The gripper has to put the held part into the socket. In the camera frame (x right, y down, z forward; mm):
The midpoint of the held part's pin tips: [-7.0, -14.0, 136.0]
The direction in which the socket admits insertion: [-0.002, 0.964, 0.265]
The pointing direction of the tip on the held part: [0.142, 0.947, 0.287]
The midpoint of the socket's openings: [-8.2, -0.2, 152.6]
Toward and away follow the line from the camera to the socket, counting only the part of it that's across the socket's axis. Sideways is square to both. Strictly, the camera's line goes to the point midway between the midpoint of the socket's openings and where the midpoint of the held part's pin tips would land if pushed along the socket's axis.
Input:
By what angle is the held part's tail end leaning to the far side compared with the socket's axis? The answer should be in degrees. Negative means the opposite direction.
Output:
-1
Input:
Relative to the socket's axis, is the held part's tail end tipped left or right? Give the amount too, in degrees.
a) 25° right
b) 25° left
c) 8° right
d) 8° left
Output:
d
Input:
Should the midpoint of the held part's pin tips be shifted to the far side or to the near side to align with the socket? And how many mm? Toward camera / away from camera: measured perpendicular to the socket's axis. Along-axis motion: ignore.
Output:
Far side, 12 mm
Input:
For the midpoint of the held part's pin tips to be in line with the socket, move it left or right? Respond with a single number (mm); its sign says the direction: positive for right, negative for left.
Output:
-1
